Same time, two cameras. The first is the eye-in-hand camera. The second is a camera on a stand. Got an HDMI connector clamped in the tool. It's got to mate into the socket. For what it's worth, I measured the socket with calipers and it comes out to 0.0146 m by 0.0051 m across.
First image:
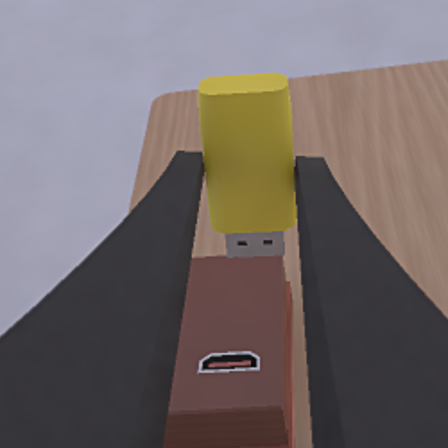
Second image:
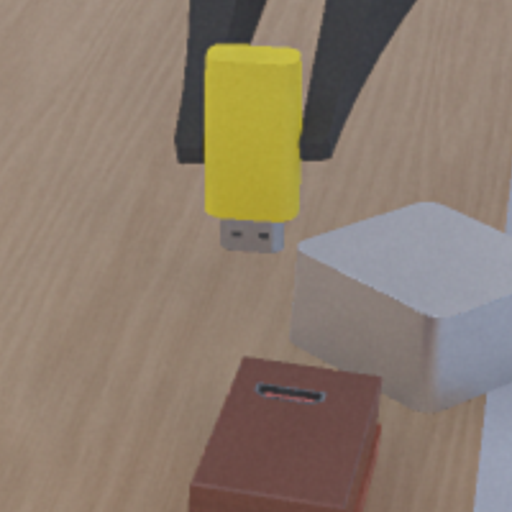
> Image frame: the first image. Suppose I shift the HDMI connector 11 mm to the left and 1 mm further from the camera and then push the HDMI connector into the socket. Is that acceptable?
Not yet. Swing the HDMI connector's top 4° to the left, pivoting on its bottom. Then make that move, and push it straight in.
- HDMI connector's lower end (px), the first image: (256, 251)
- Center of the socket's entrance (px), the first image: (229, 361)
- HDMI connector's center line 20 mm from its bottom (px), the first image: (250, 181)
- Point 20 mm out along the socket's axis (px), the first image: (218, 303)
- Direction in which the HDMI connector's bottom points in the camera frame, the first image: [0.09, 0.90, 0.43]
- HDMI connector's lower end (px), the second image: (251, 248)
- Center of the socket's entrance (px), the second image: (289, 394)
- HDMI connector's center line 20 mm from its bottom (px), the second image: (252, 164)
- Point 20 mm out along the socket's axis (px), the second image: (297, 316)
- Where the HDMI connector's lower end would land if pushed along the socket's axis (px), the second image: (240, 387)
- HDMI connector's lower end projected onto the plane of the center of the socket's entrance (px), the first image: (272, 358)

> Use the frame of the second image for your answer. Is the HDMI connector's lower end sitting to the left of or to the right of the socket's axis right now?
Left

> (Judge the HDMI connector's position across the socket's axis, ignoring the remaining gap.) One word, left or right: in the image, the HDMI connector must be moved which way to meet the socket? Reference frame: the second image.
right
